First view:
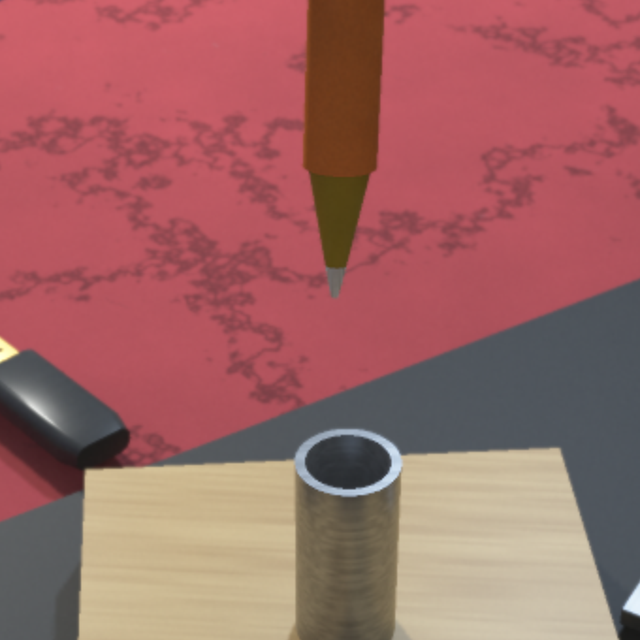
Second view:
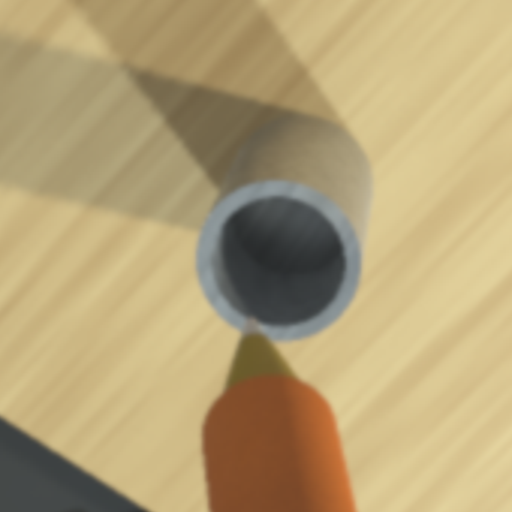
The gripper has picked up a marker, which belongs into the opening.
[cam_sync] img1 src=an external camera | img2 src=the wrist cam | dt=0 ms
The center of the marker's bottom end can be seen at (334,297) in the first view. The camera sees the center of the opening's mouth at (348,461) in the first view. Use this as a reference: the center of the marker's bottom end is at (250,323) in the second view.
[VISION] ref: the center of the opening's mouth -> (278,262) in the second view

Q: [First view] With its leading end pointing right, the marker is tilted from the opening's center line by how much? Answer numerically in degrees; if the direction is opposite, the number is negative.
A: -1.4
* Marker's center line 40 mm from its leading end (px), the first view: (344,58)
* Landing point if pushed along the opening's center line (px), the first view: (332,468)
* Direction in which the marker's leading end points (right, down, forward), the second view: [-0.16, -0.48, 0.86]
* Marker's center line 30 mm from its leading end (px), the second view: (276,478)
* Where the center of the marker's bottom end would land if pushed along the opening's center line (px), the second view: (279,233)
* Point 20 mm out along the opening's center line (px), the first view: (349,371)
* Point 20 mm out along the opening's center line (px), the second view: (263,309)
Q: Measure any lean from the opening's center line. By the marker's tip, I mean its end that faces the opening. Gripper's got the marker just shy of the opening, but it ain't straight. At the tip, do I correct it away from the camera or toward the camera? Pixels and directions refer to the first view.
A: Away
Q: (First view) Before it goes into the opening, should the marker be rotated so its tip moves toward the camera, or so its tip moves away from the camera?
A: It should be rotated so its tip moves away from the camera.
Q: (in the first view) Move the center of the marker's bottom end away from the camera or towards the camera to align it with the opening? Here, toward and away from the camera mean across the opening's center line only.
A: Away
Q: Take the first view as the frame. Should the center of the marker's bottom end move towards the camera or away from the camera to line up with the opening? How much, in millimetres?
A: Away, 2 mm
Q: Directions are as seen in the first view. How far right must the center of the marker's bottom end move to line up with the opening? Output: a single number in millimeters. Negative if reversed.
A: 3
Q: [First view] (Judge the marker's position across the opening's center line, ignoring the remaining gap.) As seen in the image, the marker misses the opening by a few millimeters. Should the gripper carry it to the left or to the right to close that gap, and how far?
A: To the right, 3 mm
